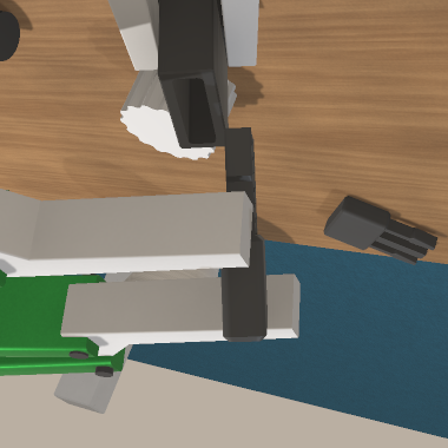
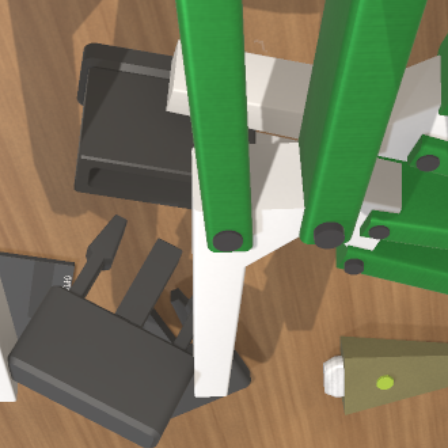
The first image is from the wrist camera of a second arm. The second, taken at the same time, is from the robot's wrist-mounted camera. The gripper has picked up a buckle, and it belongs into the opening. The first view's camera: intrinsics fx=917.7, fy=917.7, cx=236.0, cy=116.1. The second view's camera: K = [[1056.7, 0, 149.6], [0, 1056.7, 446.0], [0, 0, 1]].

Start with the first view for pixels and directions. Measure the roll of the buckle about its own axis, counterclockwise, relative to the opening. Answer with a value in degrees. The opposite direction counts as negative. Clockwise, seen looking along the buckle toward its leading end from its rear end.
-2

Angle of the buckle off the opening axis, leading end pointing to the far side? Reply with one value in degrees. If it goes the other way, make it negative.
-21

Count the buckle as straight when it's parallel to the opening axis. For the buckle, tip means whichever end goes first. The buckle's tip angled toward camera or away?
toward

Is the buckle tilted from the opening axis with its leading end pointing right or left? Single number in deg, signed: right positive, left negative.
-1

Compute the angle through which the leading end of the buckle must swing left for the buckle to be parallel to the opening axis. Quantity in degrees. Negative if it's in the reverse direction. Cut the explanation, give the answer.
-1

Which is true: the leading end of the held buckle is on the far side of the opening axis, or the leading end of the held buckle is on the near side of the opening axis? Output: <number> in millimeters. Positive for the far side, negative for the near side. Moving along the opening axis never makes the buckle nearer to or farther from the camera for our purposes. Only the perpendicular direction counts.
-4.4

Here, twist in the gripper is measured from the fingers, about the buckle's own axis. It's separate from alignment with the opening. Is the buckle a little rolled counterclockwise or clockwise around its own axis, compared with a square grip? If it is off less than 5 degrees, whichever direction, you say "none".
Clockwise
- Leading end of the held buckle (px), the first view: (239, 134)
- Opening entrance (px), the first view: (195, 113)
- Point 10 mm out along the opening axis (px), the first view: (195, 154)
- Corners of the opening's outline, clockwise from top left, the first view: (171, 79), (202, 77), (217, 142), (189, 144)
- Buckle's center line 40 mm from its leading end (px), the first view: (247, 330)
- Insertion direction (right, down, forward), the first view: [-0.02, -0.88, 0.47]
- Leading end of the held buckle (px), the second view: (168, 249)
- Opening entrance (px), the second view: (162, 188)
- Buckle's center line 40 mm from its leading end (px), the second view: (80, 405)
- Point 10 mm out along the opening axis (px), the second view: (159, 231)
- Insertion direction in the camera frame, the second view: [0.07, -0.92, 0.39]
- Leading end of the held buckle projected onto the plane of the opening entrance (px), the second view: (171, 219)
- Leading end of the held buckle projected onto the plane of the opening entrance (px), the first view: (239, 103)

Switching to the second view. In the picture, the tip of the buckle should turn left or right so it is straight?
left

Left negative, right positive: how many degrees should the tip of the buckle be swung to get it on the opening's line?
-21°

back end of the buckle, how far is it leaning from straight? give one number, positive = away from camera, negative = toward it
-4°

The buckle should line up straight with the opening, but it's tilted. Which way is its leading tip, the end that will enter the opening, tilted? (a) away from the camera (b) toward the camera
a
